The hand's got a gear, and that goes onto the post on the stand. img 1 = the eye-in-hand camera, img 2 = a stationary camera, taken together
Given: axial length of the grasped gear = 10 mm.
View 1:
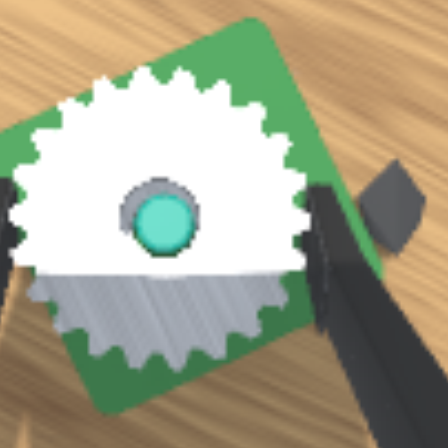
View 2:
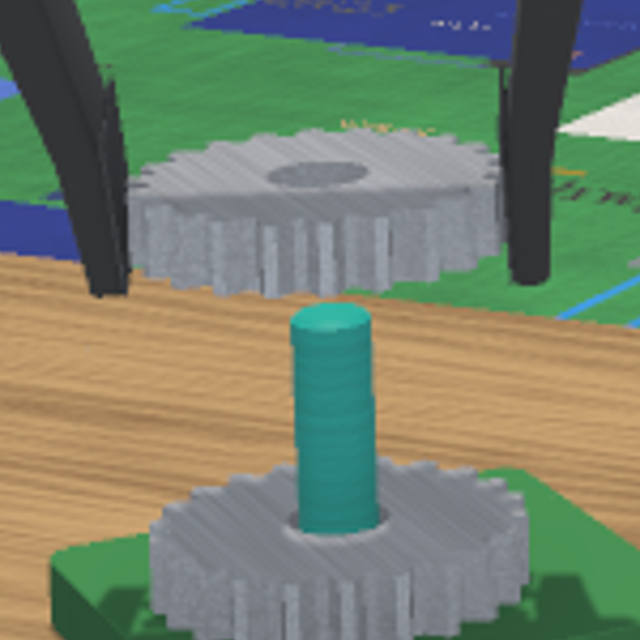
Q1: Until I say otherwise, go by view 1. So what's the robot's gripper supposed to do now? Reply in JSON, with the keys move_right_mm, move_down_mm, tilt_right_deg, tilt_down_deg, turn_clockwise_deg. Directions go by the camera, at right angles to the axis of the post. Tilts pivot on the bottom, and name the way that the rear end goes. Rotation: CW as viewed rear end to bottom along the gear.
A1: {"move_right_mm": 1.0, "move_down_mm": 0.0, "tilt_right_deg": 0, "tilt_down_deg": 0, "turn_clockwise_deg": 0}
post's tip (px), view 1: [164, 222]
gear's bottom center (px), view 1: [159, 220]
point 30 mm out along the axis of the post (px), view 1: [165, 216]
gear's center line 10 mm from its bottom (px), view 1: [159, 218]
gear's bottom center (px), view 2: [320, 244]
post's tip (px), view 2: [330, 312]
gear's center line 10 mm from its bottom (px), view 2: [317, 176]
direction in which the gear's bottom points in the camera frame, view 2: [0.03, 0.99, 0.10]
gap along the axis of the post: 10 mm
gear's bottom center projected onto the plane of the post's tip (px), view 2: [323, 312]
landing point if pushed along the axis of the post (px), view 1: [159, 222]
